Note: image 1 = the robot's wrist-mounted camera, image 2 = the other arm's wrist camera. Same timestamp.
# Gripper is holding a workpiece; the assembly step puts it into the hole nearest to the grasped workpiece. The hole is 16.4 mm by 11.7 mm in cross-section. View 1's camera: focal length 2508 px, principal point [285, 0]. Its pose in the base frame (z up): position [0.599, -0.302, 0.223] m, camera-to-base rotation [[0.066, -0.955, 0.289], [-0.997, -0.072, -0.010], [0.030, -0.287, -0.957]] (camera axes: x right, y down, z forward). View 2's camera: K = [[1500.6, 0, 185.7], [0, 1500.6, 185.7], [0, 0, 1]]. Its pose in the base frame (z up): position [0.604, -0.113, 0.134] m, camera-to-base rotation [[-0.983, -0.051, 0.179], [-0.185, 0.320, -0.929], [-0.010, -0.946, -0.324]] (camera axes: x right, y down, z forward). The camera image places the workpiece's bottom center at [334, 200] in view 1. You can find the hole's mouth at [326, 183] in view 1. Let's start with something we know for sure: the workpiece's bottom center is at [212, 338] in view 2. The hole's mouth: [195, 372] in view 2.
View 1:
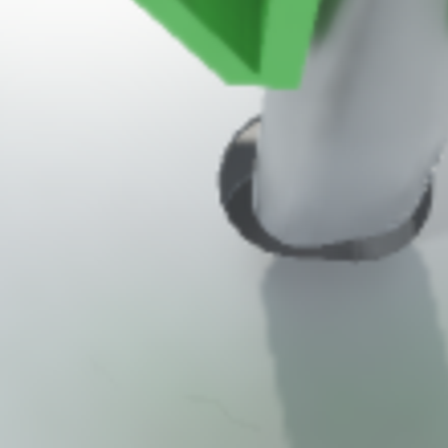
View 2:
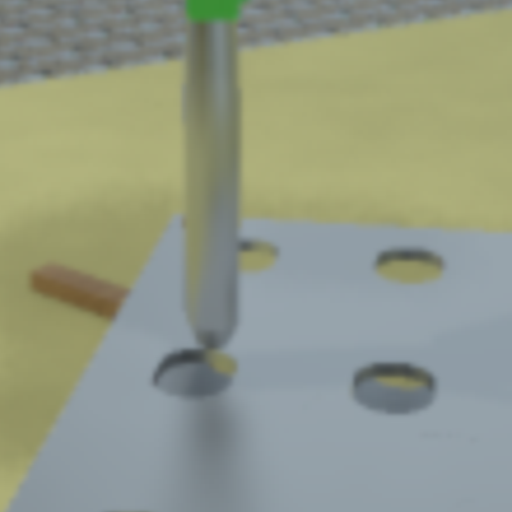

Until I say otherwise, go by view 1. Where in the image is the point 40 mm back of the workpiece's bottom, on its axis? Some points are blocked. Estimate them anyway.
[375, 56]

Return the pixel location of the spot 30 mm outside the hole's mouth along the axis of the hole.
[347, 82]

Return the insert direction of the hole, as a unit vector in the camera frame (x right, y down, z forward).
[-0.03, 0.29, 0.96]

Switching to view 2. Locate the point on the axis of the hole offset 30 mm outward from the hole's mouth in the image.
[193, 177]

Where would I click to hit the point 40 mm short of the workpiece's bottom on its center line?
[211, 69]

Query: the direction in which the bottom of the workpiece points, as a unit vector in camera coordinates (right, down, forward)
[0.01, 0.95, 0.31]

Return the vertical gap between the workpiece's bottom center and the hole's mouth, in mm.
5.4 mm

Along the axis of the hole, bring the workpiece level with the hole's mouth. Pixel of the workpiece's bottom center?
[212, 372]

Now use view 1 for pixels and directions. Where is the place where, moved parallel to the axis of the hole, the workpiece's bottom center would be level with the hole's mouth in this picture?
[330, 215]

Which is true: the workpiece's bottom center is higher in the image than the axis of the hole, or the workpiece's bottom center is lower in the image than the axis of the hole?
lower

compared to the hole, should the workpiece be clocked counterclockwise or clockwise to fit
clockwise

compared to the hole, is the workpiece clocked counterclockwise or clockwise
counterclockwise

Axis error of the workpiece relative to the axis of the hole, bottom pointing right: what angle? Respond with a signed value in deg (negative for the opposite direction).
-1
